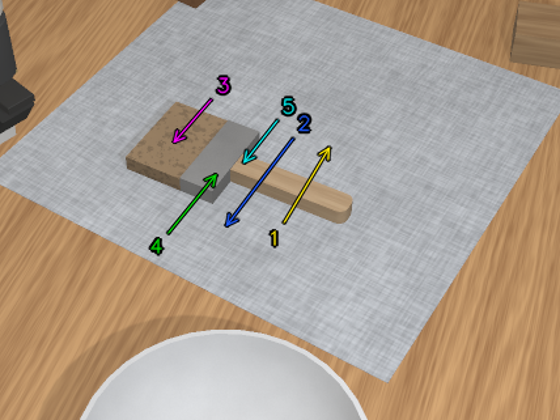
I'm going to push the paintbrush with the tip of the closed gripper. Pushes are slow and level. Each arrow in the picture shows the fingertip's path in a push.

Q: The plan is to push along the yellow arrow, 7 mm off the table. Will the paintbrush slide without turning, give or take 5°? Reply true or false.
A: false
